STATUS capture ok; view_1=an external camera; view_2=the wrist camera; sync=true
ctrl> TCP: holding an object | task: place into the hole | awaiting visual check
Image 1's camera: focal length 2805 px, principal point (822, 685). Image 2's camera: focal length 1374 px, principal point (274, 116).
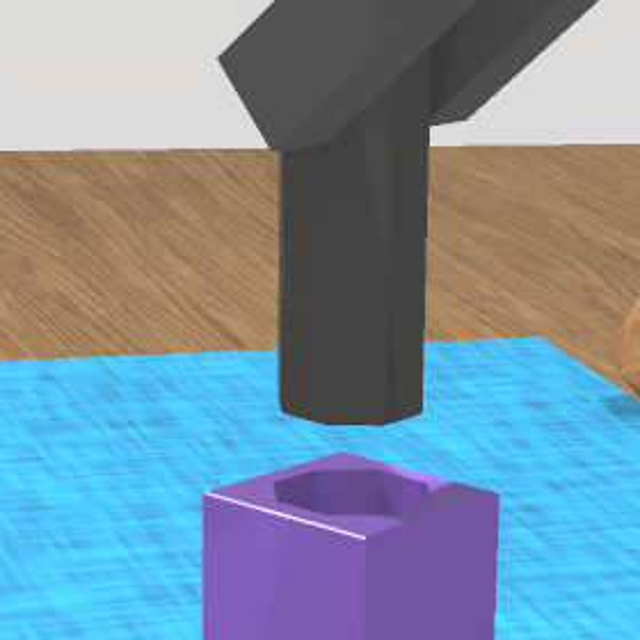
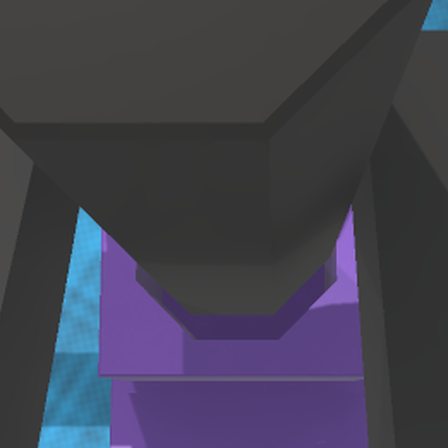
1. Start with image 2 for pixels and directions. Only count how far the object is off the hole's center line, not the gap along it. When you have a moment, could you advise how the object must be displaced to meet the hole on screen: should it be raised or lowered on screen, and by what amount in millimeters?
Lowered, 1.0 mm
